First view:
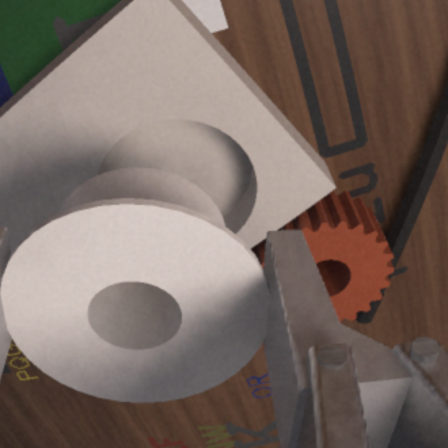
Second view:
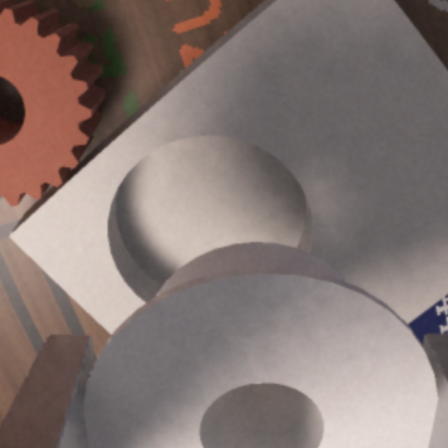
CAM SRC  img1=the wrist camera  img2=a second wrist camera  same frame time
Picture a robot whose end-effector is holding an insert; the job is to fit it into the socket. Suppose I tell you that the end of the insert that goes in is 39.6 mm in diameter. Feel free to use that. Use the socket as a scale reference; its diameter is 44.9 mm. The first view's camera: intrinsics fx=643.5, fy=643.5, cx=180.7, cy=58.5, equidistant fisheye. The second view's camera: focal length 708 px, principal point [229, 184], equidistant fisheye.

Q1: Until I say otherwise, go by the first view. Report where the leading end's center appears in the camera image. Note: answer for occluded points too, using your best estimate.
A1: [140, 242]
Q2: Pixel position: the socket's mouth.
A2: [176, 192]
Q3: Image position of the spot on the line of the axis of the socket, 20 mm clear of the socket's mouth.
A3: [176, 233]
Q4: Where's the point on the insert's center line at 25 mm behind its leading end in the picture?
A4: [134, 315]
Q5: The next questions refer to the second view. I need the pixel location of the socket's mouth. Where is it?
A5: [210, 235]
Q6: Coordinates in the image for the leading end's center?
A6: [254, 342]
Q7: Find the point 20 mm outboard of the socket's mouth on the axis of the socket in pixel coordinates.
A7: [208, 277]
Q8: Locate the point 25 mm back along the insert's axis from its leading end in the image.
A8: [261, 430]
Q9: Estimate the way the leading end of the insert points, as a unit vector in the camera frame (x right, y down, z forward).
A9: [-0.01, -0.33, 0.94]
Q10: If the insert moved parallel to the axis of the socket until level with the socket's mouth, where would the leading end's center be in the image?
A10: [248, 262]
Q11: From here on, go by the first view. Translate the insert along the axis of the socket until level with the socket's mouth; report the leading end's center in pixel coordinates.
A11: [145, 171]
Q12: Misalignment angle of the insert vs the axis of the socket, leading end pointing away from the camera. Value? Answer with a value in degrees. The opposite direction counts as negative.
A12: 0
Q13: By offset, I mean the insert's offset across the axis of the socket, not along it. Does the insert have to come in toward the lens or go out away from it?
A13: out
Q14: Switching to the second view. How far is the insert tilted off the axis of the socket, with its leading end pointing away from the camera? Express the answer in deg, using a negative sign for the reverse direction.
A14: 0
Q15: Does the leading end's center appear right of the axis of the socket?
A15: Yes
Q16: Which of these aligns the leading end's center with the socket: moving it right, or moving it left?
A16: Left
